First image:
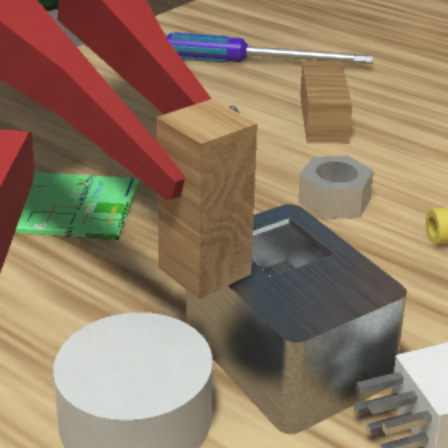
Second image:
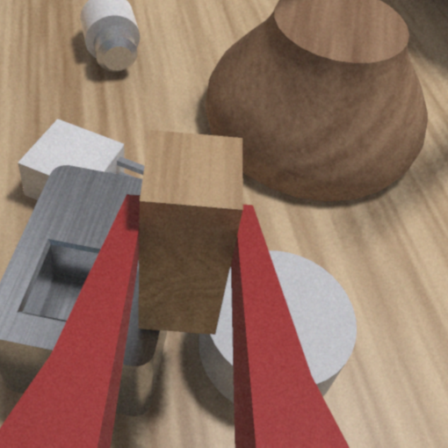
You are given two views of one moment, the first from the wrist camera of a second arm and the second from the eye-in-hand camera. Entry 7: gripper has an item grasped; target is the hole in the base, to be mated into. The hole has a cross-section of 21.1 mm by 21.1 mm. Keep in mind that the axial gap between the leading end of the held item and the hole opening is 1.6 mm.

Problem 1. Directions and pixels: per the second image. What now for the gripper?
Twist the item 7.1 degrees clockwise, as seen from its top. Shift the item 2.7 cm to the left and 0.6 cm further from the camera. Then slide it straight in.
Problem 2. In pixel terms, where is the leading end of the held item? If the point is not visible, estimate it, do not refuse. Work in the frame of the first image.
[204, 270]
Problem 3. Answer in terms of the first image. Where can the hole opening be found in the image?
[280, 246]
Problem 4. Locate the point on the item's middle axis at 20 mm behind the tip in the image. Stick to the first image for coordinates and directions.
[205, 212]
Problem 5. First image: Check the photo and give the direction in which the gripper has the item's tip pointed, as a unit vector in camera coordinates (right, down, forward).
[-0.04, 0.89, 0.46]
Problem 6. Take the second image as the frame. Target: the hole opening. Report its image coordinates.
[76, 282]
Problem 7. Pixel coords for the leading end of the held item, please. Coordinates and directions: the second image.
[179, 297]
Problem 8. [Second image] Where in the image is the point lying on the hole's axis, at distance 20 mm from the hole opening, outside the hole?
[70, 236]
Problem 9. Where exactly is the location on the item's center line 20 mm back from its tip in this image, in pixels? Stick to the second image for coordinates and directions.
[184, 253]
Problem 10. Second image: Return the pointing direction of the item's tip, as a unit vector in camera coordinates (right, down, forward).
[-0.08, 0.66, 0.75]
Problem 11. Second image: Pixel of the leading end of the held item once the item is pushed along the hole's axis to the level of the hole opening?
[179, 300]
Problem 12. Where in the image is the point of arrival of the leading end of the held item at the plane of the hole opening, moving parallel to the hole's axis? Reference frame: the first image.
[204, 275]
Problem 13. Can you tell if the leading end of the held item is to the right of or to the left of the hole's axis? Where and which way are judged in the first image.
left
